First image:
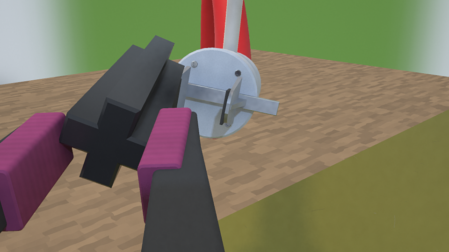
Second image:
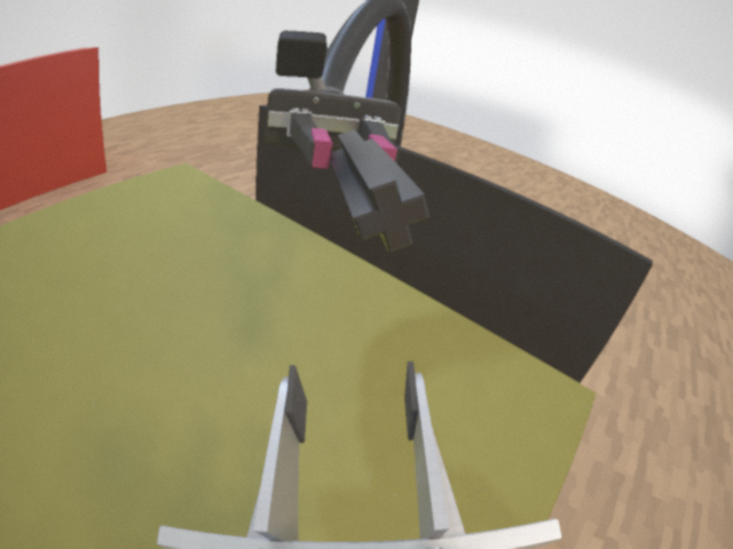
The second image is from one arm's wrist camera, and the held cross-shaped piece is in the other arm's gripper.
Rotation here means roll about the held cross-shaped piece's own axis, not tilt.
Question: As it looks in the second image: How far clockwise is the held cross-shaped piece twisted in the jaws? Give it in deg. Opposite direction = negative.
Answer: -25

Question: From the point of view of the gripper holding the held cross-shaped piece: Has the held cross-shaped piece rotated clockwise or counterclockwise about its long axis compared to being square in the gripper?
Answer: Clockwise

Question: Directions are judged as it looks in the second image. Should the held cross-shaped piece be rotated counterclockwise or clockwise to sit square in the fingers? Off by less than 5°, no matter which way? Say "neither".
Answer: Clockwise
